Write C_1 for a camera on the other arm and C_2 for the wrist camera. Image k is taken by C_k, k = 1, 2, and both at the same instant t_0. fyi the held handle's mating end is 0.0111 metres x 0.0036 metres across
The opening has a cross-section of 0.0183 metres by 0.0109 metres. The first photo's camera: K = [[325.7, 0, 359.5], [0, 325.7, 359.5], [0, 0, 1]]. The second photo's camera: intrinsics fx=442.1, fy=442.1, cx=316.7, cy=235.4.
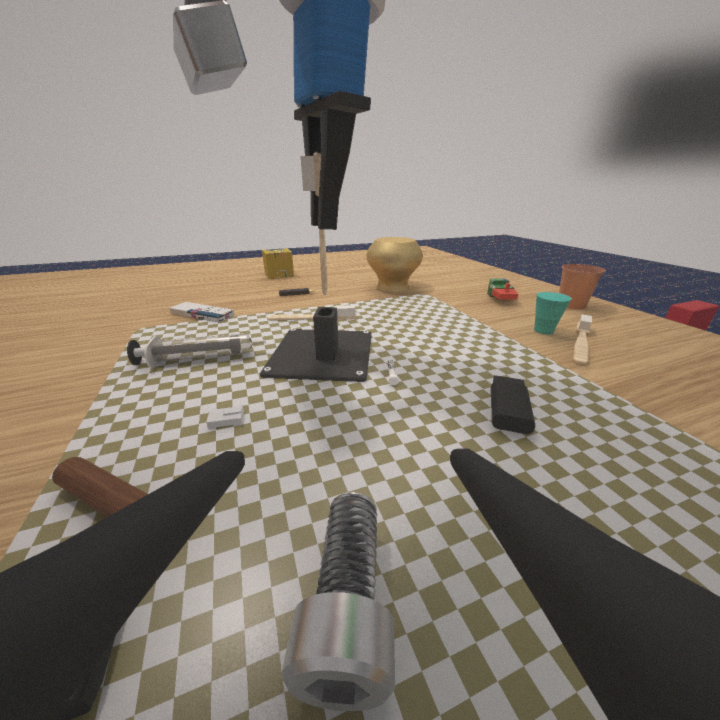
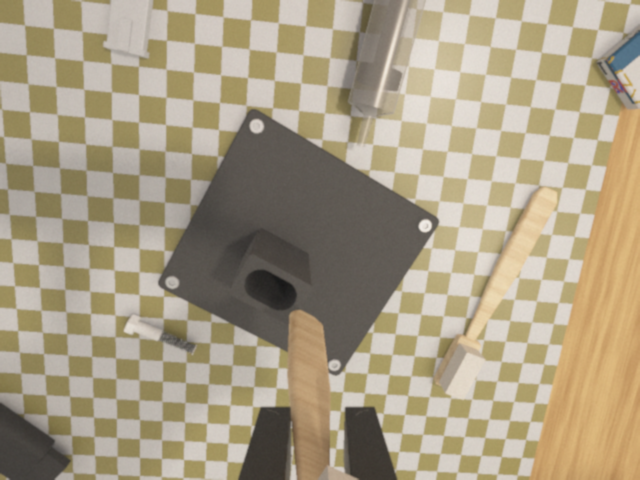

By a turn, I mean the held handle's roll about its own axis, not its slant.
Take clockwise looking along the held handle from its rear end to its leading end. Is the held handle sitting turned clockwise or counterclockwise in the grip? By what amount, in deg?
Clockwise, 30°
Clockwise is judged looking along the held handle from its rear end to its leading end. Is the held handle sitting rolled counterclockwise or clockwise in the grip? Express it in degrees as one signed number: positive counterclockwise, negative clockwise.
-30
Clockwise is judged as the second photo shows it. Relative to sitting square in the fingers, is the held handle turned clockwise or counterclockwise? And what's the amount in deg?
Clockwise, 30°
